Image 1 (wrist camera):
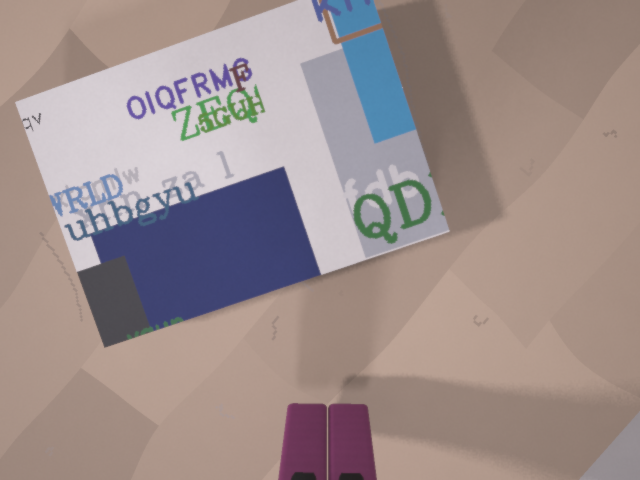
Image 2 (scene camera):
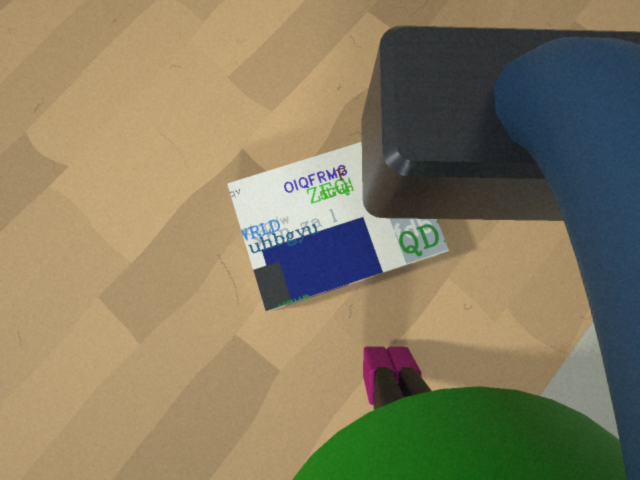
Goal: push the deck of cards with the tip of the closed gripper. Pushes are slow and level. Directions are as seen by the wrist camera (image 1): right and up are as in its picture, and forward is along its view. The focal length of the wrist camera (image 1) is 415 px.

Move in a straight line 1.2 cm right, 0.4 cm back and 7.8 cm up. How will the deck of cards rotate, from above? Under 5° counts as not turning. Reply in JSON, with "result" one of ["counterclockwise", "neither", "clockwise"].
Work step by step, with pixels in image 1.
The push goes from (327, 425) to (378, 101).
In image 1, it goes mostly up.
The center of mass is at (239, 171).
The push's line passes right of the center of mass.
Pushing up, right of the center of mass, turns it counterclockwise.
Answer: {"result": "counterclockwise"}
